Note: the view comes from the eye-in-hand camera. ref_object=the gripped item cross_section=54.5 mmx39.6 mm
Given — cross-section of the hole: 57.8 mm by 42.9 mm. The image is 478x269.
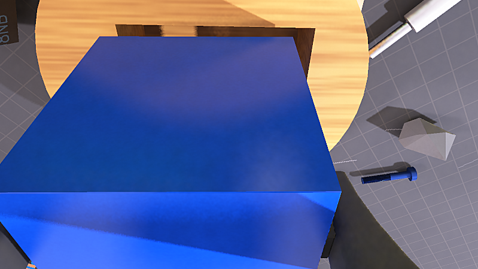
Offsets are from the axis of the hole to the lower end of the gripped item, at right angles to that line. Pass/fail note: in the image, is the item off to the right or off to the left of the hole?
Off to the left
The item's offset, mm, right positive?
-5 mm
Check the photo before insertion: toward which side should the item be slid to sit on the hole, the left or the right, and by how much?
The right, 5 mm
